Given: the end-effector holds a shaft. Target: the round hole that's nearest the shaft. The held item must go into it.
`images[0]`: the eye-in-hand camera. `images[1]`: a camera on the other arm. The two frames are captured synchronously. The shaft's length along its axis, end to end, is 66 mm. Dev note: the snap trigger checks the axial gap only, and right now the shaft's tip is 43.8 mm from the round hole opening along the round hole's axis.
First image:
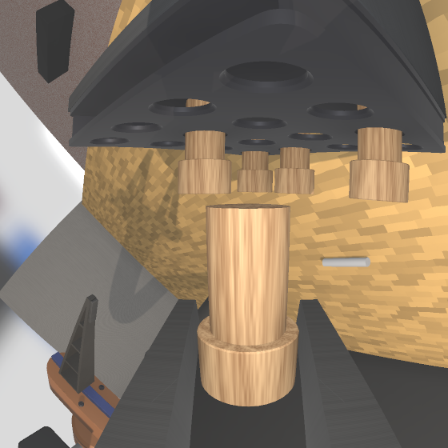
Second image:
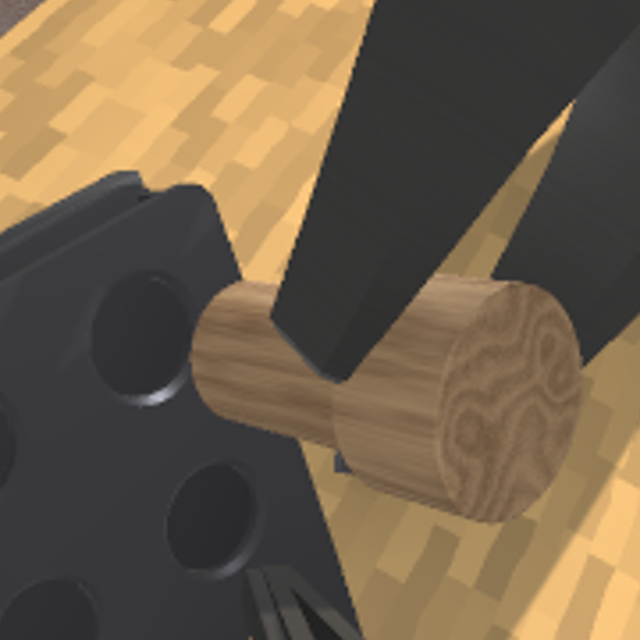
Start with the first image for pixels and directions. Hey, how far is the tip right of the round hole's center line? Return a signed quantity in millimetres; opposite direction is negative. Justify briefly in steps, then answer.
Tip at (247, 205), round hole at (266, 79)
Gap along the axis ≈ 43.8 mm
Pushed straight in, it lands at (249, 78)
Its miss has a component of 16.7 px left
Scale that way ≈ 2.99 px/mm
Offset = 16.7 / 2.99 = 5.6 mm
Final answer: -5.6
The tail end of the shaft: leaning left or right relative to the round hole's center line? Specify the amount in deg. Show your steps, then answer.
Tip at (247, 205)
50 mm back along its center line: (247, 342)
If it were straight, that would be at (246, 342)
The difference has a component of 1.7 px right
At about 2.68 px/mm, that's 1.7 / 2.68 = 0.6 mm
Its tail end leans asin(0.6 / 50) = 1° that way, so its tip points left
Final answer: right, 1°
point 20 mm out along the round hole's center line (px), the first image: (265, 135)
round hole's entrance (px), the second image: (146, 338)
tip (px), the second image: (247, 351)
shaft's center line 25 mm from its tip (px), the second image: (335, 368)
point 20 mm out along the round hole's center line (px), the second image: (197, 348)
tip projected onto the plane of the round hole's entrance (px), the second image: (128, 327)
